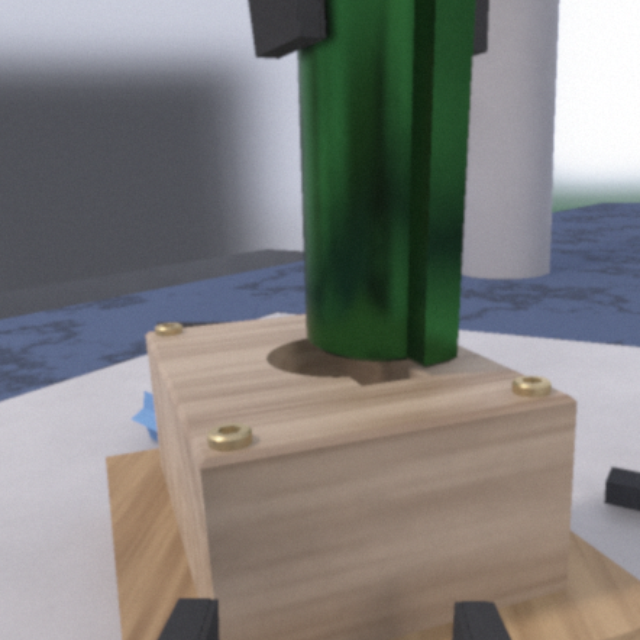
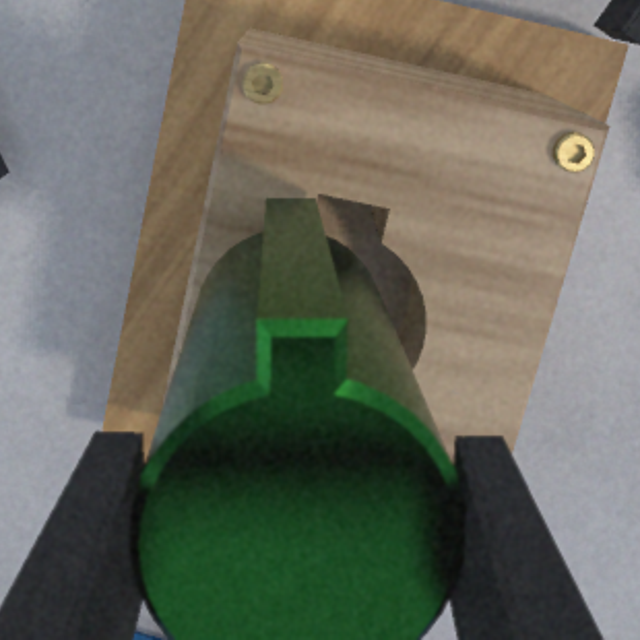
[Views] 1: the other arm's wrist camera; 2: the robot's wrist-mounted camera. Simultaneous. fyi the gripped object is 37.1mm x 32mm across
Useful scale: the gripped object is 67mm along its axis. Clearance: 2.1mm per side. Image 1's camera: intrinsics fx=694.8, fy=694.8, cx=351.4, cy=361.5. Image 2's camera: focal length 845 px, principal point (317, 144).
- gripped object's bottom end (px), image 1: (379, 337)
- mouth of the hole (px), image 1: (349, 352)
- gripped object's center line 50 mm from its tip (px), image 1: (381, 92)
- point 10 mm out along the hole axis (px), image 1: (347, 308)
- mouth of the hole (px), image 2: (323, 326)
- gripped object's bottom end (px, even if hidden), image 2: (289, 318)
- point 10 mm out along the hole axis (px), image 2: (325, 351)
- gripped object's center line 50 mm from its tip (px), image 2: (295, 457)
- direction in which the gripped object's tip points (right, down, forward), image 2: [-0.05, -0.11, 0.99]
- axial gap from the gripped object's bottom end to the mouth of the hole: 3 mm
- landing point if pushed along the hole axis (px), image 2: (289, 311)
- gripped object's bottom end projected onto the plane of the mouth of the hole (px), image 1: (379, 350)
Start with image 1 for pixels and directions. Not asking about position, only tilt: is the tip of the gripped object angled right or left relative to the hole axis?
left
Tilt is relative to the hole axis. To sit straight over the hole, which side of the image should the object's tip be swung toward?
Right
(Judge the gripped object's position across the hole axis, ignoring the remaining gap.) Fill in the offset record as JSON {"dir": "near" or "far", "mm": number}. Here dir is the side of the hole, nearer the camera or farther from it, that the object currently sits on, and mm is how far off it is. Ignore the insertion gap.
{"dir": "far", "mm": 1}
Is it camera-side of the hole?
No.
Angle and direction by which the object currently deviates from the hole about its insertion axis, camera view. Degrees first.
12° counterclockwise
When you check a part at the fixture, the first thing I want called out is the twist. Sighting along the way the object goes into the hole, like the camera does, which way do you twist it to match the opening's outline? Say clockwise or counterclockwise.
clockwise
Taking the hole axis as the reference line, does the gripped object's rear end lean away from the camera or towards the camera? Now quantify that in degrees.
towards, 5 deg
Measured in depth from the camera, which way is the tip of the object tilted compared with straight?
Away from the camera
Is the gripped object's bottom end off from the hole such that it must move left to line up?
yes
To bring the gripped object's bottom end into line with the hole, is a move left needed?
yes
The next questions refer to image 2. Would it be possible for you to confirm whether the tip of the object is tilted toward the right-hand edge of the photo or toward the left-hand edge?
It is tilted toward the left-hand edge.
